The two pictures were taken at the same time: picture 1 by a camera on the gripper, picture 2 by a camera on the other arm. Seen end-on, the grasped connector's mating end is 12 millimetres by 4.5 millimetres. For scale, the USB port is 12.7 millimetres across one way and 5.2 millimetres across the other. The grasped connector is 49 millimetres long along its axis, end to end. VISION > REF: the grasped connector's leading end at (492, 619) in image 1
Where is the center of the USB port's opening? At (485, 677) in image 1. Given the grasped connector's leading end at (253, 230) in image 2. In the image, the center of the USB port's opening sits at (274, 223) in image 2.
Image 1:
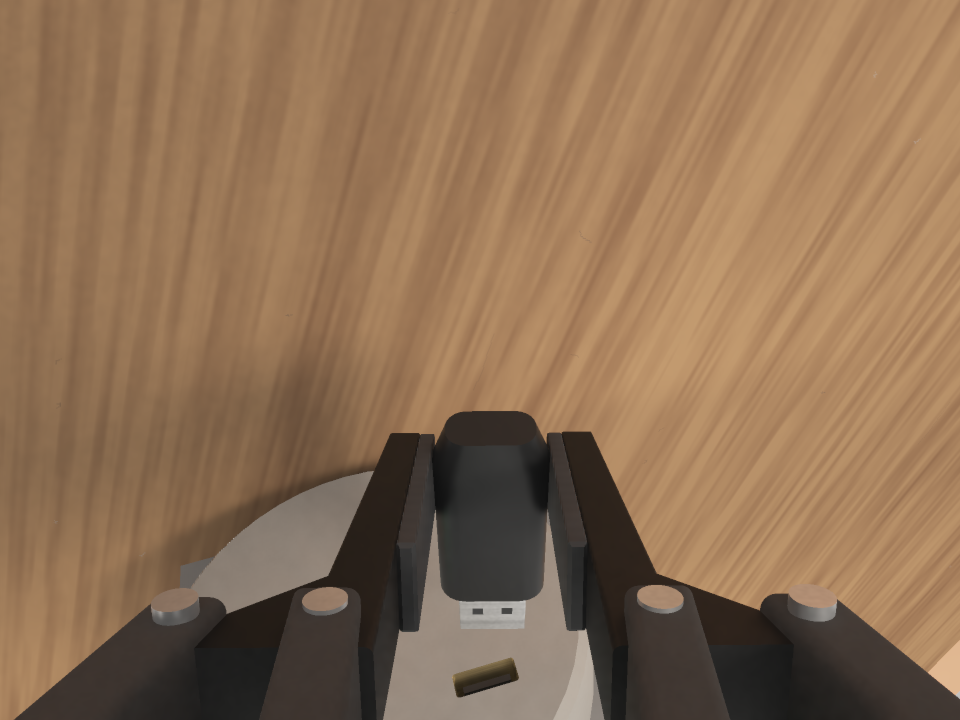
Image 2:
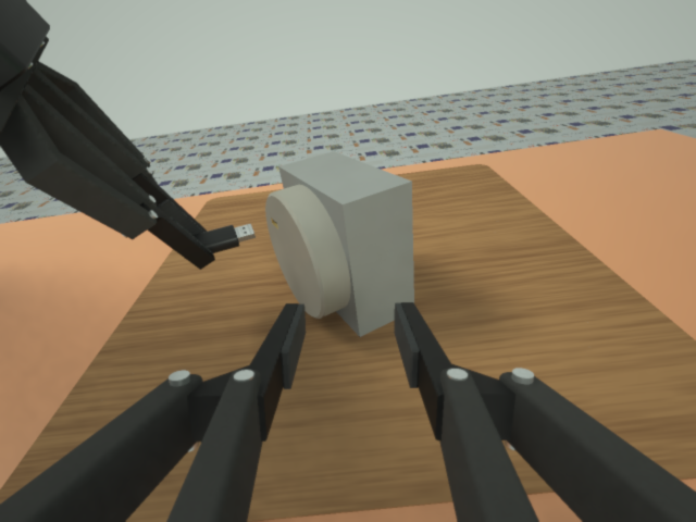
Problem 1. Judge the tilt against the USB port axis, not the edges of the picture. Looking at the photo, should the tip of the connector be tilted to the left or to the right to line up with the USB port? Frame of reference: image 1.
To the right.
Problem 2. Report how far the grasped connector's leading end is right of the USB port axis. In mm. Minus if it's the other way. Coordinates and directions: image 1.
4.0
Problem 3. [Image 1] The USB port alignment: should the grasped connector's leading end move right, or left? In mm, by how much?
4.0 mm left
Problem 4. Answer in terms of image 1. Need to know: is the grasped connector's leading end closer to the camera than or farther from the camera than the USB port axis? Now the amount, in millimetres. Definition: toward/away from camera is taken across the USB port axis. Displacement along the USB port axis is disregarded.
2.1 mm farther
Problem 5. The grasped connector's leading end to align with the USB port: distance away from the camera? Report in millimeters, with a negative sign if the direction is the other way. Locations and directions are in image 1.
-2.1
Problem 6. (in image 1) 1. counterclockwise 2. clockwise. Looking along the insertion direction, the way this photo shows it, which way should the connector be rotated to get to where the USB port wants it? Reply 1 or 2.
1
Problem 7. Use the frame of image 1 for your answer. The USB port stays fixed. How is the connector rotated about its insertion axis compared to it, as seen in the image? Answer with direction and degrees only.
clockwise 13 degrees
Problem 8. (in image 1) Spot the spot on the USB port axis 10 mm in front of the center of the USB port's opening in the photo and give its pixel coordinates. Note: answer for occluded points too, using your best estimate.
(478, 649)
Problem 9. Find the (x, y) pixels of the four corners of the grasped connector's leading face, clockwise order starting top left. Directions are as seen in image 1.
(460, 609), (524, 608), (524, 629), (460, 629)
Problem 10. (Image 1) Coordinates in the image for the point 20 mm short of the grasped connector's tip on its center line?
(491, 550)
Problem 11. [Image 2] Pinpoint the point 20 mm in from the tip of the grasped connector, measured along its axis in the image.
(225, 238)
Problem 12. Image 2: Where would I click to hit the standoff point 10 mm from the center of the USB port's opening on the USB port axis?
(261, 227)
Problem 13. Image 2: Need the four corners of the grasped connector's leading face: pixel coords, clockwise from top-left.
(250, 223), (254, 233), (255, 238), (251, 228)
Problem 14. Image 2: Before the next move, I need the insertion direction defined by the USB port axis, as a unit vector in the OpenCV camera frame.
[0.86, -0.36, 0.36]
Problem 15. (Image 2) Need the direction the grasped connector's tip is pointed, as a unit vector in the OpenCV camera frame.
[0.92, -0.30, 0.26]
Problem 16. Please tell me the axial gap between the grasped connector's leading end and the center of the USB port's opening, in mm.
15.3
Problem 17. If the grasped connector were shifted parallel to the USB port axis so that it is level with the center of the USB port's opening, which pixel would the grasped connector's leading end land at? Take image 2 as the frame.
(273, 223)
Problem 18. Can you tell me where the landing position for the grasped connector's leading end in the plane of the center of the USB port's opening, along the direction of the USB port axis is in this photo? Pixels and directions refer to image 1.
(502, 662)
